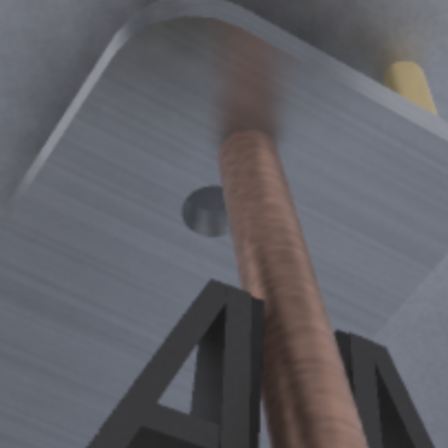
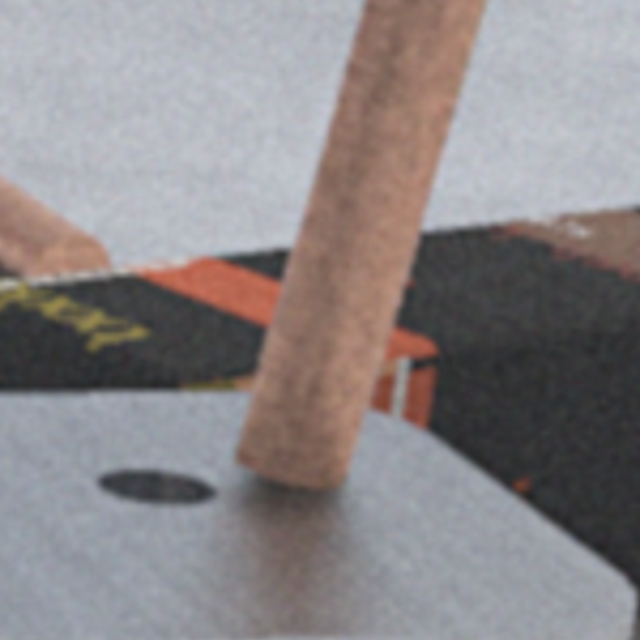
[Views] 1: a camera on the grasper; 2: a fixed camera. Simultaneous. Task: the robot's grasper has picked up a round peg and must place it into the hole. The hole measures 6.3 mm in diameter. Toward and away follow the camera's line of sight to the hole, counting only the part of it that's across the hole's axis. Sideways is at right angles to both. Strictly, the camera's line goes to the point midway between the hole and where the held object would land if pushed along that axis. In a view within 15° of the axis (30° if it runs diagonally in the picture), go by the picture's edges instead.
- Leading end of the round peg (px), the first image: [248, 158]
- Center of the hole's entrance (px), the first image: [213, 211]
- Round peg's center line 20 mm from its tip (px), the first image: [273, 262]
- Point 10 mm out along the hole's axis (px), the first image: [214, 275]
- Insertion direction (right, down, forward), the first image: [-0.06, -0.52, 0.85]
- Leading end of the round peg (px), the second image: [289, 471]
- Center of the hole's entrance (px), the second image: [156, 487]
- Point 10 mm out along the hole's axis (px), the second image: [179, 310]
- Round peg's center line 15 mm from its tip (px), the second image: [366, 206]
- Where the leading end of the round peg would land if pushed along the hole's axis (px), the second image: [287, 481]
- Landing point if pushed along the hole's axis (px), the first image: [247, 154]
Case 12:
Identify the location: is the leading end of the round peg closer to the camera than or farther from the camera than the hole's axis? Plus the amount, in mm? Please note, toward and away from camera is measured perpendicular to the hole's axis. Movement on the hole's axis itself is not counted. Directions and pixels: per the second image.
3.6 mm farther
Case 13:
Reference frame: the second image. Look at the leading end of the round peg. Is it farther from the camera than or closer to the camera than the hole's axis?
Farther
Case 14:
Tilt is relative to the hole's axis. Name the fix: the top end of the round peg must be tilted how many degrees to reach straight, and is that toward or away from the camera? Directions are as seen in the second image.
4 degrees toward the camera
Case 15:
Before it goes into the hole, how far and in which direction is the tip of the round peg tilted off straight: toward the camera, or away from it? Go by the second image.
4° toward the camera
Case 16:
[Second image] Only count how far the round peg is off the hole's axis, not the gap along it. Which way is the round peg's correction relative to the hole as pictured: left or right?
Left
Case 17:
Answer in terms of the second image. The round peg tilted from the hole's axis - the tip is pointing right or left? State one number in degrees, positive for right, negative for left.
-8
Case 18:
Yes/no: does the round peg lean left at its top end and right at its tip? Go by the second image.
no
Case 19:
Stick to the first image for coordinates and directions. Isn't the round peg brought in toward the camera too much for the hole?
Yes
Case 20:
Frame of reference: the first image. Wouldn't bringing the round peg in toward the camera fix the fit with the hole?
No
